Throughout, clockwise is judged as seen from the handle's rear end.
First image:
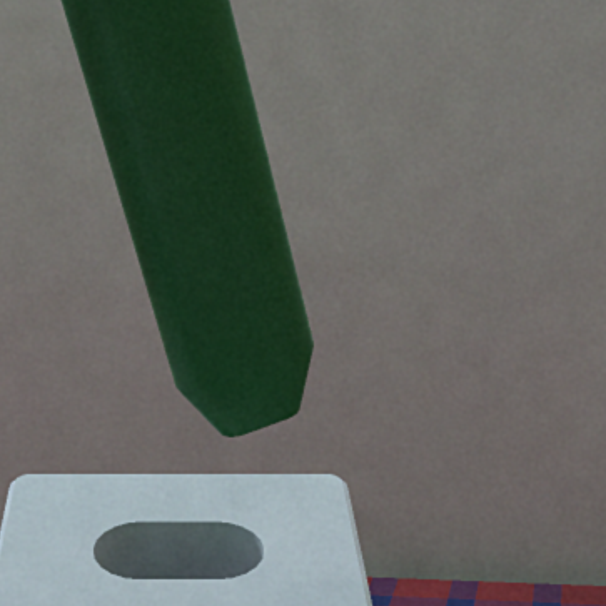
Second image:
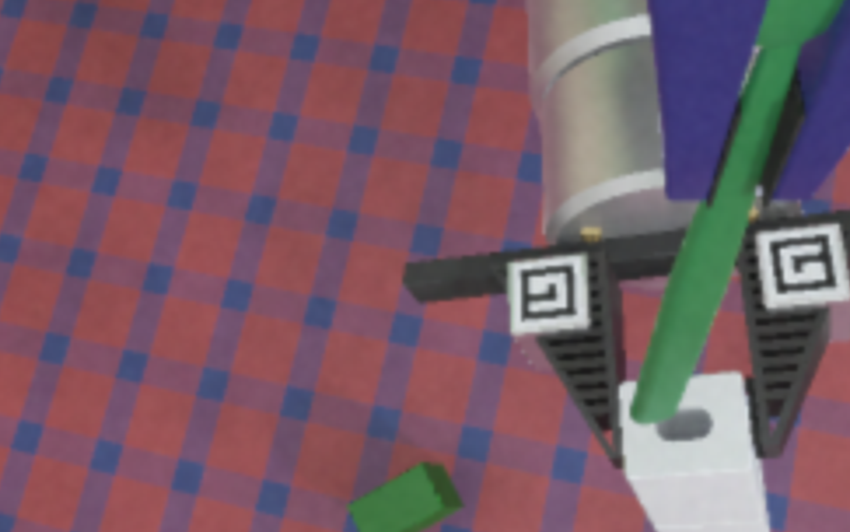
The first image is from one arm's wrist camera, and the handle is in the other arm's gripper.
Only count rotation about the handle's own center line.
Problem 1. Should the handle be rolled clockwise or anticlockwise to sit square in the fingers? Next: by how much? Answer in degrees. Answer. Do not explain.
clockwise, 14 degrees
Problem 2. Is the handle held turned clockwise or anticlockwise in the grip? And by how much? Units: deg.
anticlockwise, 14 degrees
